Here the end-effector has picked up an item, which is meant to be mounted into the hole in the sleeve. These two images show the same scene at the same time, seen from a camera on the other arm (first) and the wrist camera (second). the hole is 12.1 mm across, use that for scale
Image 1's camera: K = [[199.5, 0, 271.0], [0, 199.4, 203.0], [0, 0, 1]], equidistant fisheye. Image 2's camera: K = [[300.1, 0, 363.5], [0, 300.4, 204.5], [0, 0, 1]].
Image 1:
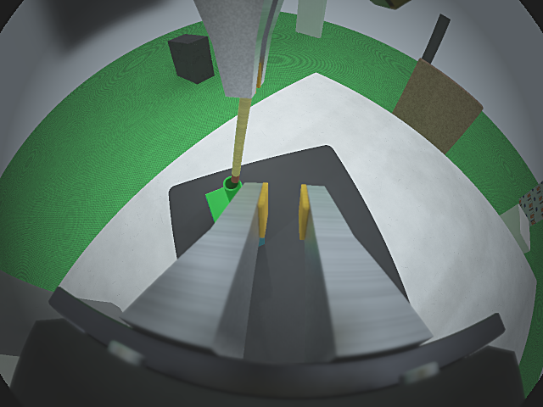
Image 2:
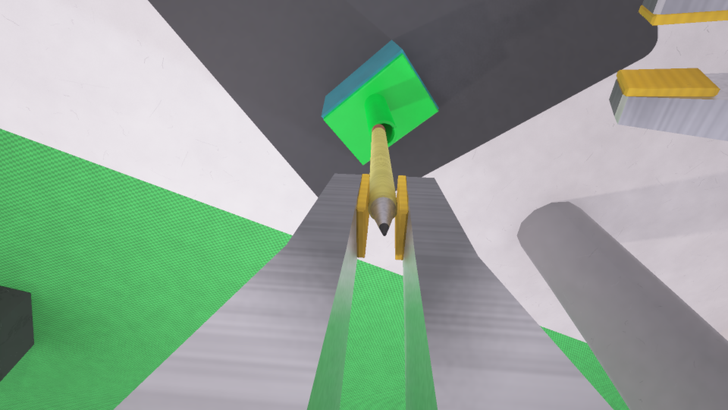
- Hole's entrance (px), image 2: (383, 134)
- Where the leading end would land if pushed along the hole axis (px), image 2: (378, 130)
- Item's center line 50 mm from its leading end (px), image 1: (239, 140)
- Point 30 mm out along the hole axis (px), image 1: (225, 162)

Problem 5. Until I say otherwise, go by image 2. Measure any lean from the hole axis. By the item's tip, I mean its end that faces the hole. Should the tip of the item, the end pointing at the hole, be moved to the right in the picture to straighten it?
No

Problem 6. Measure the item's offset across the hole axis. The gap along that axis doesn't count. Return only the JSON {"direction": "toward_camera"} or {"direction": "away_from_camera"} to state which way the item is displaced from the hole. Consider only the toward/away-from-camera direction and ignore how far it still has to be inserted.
{"direction": "toward_camera"}
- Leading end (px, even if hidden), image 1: (235, 180)

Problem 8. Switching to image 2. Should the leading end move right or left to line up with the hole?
Right

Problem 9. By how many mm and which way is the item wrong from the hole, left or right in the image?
2.1 mm left
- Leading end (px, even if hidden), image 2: (378, 130)
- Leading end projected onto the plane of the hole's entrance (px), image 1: (235, 181)
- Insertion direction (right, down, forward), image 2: [-0.05, -0.56, 0.82]
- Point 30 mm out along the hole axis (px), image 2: (390, 158)
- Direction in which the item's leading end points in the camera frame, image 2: [0.03, -0.41, 0.91]
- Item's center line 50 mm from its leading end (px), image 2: (379, 154)

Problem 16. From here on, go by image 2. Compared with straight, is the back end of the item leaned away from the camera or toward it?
Toward the camera

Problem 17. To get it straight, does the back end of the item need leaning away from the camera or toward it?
Away from the camera
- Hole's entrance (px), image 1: (231, 183)
